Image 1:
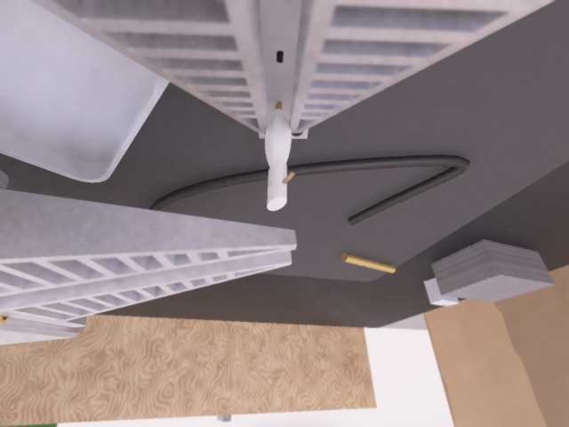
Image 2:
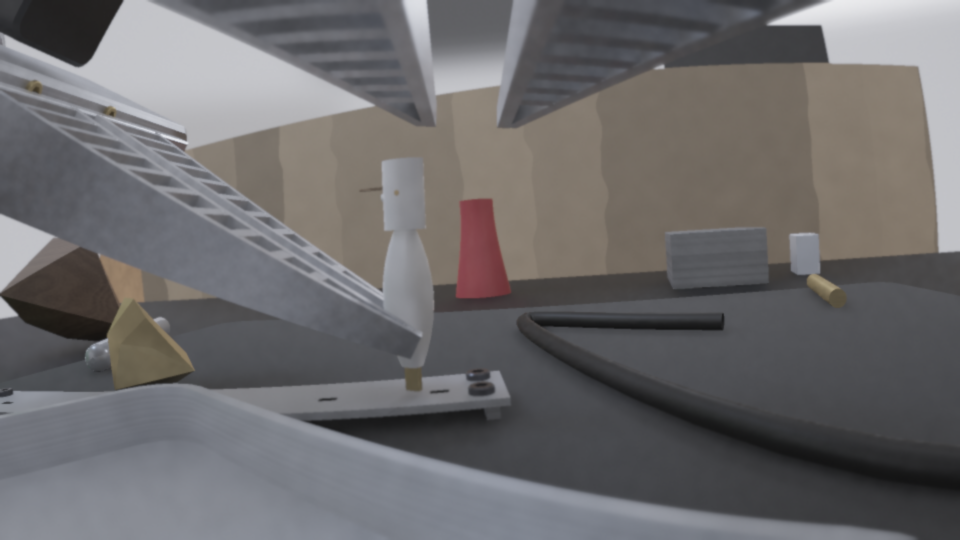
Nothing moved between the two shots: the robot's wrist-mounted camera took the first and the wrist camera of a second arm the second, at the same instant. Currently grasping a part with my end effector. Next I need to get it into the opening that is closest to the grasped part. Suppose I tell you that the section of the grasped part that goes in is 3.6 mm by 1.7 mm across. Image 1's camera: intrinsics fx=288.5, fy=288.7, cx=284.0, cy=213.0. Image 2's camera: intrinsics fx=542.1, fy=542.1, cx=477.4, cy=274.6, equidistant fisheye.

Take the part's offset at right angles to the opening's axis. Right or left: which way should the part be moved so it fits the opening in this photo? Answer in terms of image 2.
right

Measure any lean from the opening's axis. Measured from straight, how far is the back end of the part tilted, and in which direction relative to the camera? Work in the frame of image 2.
2°, toward the camera

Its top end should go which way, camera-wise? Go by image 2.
Away from the camera.

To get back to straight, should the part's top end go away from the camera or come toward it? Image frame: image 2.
Away

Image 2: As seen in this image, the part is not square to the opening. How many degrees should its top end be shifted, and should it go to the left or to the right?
2 degrees, to the left

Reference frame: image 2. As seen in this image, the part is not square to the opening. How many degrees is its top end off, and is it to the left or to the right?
2 degrees, to the right

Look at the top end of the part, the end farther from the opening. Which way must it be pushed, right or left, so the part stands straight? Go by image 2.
Left
